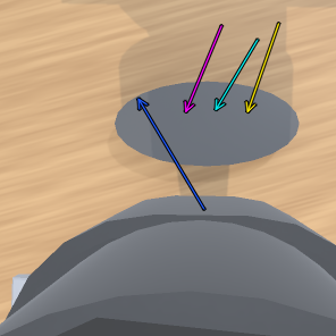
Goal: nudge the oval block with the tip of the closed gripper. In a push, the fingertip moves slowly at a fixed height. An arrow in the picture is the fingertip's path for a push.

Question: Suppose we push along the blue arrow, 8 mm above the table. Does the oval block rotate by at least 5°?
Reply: Yes
